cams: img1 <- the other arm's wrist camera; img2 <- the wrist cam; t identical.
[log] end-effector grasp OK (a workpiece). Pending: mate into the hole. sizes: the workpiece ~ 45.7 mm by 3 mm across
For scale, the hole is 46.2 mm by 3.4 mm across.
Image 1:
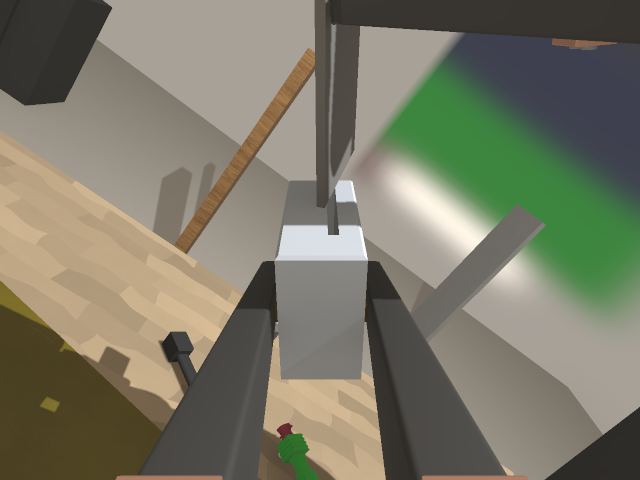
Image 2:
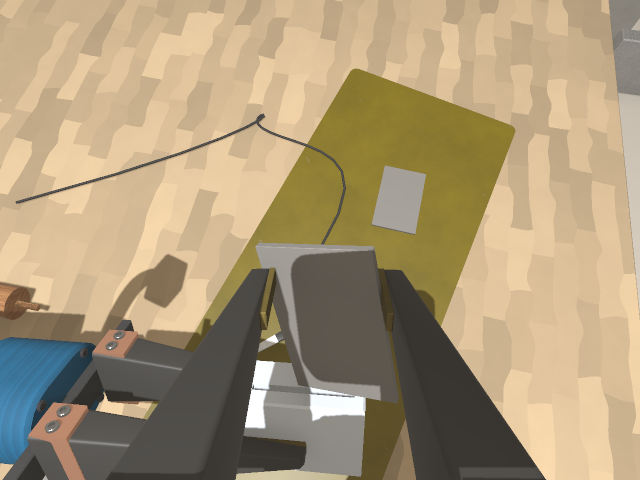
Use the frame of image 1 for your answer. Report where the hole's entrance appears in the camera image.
[331, 205]
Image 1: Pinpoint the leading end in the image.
[337, 176]
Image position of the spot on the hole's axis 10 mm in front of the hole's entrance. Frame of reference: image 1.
[332, 178]
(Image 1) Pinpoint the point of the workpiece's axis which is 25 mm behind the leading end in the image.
[338, 113]
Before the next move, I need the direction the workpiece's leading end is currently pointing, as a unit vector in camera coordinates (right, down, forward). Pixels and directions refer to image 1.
[0.00, 0.79, 0.62]
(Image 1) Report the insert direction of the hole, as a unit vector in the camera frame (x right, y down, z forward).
[0.00, 0.89, 0.46]
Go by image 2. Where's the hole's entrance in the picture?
[303, 390]
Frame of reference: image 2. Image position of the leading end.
[346, 391]
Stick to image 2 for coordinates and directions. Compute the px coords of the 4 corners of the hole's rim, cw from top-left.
[253, 383], [355, 391], [354, 397], [251, 389]
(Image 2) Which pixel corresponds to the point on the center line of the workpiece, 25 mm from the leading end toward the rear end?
[336, 348]
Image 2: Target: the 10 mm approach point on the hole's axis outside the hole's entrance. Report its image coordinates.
[302, 374]
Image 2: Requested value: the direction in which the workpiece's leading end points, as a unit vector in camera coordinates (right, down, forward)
[0.20, 0.86, 0.47]
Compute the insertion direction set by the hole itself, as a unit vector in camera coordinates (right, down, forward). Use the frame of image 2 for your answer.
[0.01, 0.87, 0.50]
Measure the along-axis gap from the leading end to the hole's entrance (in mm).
4.4 mm
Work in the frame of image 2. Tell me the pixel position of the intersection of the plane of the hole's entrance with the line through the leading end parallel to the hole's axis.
[346, 398]
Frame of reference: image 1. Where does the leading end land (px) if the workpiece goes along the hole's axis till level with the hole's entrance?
[337, 186]
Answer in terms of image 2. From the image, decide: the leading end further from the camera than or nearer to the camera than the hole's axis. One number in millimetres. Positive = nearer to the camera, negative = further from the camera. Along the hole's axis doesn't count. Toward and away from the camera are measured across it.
4.4
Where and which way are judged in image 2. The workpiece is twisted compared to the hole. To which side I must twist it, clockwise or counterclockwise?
Counterclockwise
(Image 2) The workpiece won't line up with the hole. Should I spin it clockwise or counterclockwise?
Spin it 16.4° counterclockwise.
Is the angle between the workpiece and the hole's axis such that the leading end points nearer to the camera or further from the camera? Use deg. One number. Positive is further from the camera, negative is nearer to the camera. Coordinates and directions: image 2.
-1.3
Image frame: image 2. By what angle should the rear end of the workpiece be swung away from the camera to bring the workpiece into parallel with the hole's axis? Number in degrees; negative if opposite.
-1.3
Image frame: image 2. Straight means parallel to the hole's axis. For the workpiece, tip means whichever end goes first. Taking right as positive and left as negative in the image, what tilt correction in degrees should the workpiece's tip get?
-10.9°
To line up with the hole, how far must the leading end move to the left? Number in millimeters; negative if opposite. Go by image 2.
19.1
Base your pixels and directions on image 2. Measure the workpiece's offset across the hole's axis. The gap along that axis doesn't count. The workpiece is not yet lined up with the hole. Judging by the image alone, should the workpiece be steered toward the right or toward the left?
Toward the left
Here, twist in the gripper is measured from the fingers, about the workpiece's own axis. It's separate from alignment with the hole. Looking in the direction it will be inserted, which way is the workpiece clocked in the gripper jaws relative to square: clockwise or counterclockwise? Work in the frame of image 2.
Clockwise
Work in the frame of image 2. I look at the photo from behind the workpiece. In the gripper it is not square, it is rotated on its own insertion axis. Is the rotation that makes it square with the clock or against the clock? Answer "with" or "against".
against
